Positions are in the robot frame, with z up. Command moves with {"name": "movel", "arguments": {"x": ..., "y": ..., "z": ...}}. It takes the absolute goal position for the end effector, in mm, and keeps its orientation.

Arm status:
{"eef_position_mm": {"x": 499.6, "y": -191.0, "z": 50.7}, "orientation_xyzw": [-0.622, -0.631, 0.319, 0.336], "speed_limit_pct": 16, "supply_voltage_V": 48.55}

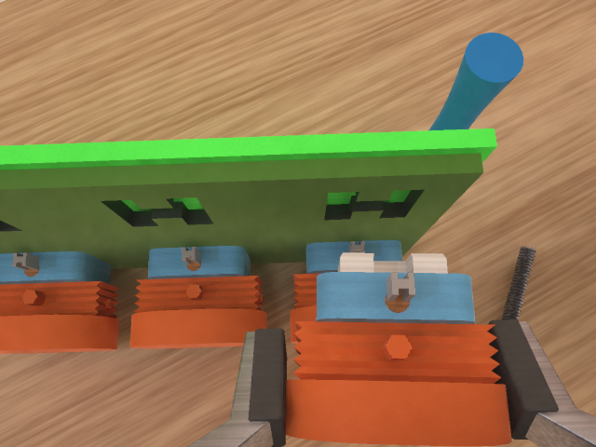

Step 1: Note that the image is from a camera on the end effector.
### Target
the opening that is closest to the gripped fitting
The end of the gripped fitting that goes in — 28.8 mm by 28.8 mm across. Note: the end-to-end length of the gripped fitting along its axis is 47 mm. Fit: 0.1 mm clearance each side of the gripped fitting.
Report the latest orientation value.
[-0.622, -0.631, 0.319, 0.336]
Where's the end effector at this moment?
{"x": 499.6, "y": -191.0, "z": 50.7}
